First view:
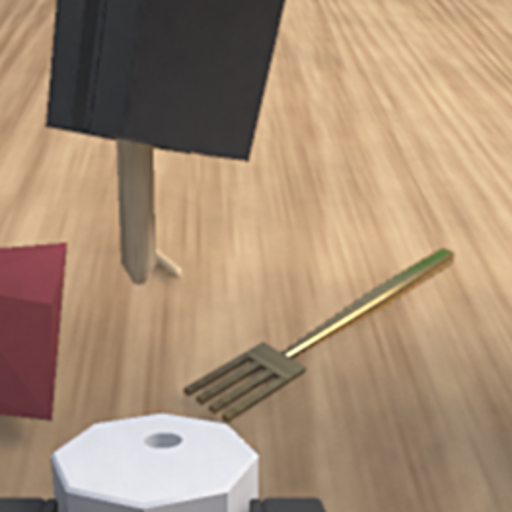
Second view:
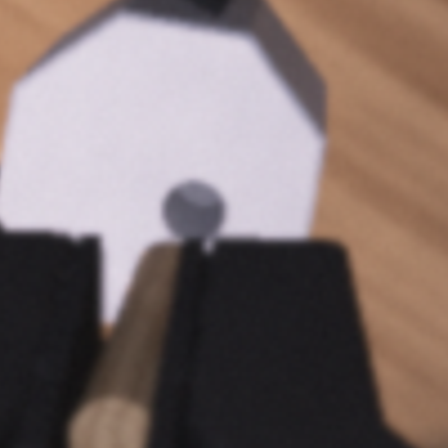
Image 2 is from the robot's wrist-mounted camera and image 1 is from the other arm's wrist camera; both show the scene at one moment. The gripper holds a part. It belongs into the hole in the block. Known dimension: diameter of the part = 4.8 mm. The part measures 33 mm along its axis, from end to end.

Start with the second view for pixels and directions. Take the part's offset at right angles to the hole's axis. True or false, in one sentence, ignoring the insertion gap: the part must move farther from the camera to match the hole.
True, it must move farther from the camera.
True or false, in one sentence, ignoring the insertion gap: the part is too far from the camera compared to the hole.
False, it is not too far from the camera.
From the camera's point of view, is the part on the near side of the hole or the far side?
The near side.
